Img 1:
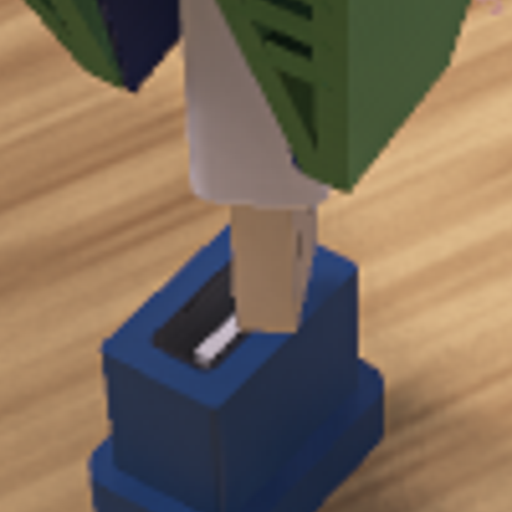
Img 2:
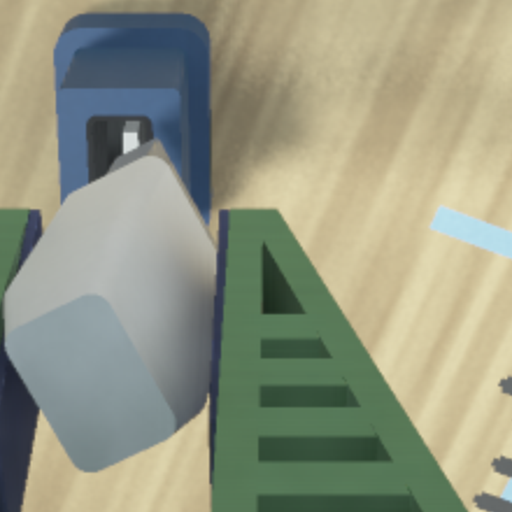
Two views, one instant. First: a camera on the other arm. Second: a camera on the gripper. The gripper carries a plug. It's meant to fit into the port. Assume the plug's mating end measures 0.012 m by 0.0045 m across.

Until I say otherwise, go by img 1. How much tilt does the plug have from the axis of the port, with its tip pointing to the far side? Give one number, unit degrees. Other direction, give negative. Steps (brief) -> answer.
If it were straight, the plug would be seen about 46° from end-on
It's seen about 52° from end-on
Its rear end leans 52 - 46 = 6° to the far side, so its tip points to the near side
=> -6
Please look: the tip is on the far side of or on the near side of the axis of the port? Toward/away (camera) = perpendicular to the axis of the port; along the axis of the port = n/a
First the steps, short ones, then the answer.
Img 1: tip at (277, 283), port at (230, 306)
Img 2: tip at (168, 204), port at (121, 184)
Let g be the gap along the axis, d the offset away from img 1's camera, and s the offset to the right in img 1
s ≈ 3.6 mm
In img 1 it looks 1.5 mm out along the axis: 0.71 g + 0.7 d - 0.01 s = 1.5
In img 2 it looks 0.8 mm out along the axis: 0.37 g - 0.55 d - 0.75 s = 0.8
Solving: g = 5.1 mm, d = -3.0 mm
=> Near side
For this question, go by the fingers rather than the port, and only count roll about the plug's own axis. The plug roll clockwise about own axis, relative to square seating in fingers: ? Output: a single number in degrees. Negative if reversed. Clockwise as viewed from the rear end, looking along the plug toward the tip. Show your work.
Across its tip, its midline runs from (247, 281) to (307, 285)
Square in the fingers, that would run from (253, 273) to (302, 294)
So it's rolled about 28° counterclockwise
=> -28
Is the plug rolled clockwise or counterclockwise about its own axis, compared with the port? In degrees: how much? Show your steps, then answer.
Across its tip, its midline runs from (247, 281) to (307, 285)
Matched to the port, that would run from (253, 272) to (302, 294)
So it's rolled about 28° counterclockwise
=> 28° counterclockwise
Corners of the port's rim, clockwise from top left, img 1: (154, 341), (252, 246), (305, 272), (207, 368)
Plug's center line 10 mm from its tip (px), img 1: (273, 173)
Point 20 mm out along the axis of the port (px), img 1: (217, 104)
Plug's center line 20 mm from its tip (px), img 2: (136, 279)
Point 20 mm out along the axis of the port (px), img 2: (99, 272)
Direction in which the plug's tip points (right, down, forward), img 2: [0.06, -0.26, 0.96]
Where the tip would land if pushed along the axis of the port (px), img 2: (171, 184)
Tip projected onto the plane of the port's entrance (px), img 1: (279, 331)
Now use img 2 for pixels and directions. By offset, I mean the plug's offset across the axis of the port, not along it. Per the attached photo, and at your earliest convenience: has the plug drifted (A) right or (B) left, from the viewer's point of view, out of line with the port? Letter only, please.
A
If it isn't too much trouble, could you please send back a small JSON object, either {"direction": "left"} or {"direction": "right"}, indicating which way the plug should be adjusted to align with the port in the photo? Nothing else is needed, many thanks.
{"direction": "left"}
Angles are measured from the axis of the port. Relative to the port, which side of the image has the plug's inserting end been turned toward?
Right
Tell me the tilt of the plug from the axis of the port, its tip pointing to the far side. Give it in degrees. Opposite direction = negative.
4
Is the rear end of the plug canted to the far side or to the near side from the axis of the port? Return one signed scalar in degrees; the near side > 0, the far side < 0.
4
